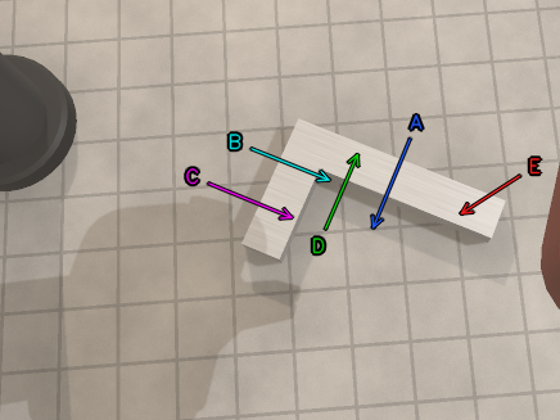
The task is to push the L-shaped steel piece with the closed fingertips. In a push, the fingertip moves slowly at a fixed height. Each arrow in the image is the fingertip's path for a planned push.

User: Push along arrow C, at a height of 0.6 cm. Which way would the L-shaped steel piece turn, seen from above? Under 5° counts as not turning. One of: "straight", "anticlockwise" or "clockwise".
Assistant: anticlockwise
